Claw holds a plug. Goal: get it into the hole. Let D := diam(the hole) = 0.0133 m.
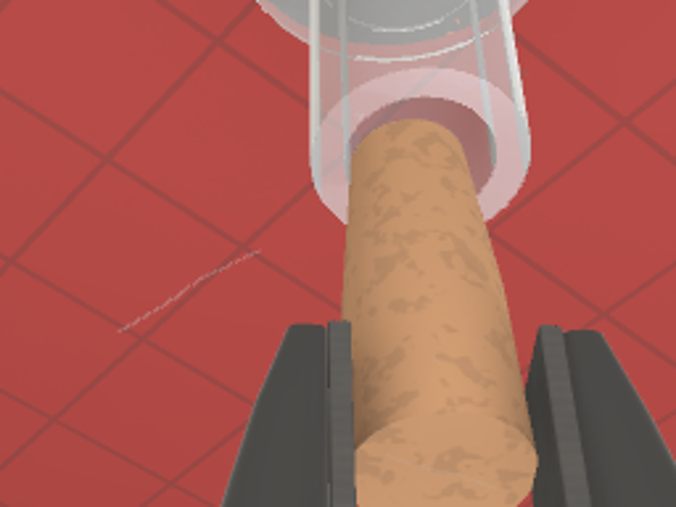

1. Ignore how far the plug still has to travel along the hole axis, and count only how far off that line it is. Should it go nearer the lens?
No
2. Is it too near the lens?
Yes
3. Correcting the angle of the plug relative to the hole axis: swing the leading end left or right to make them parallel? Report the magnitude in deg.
right, 1°
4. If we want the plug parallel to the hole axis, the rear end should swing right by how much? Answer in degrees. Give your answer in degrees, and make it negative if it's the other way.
-1
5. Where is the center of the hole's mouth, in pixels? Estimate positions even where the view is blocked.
(419, 160)
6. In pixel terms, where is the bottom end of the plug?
(407, 165)
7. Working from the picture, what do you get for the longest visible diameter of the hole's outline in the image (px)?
154 px
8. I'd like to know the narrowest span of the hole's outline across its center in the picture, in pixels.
120 px
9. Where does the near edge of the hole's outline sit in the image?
(414, 97)
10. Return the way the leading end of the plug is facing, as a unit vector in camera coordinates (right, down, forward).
[0.05, -0.75, 0.66]
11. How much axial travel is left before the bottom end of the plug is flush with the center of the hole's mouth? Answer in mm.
4 mm
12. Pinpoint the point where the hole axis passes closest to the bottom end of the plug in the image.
(422, 187)
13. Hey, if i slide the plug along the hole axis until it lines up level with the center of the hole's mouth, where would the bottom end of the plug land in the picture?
(405, 138)
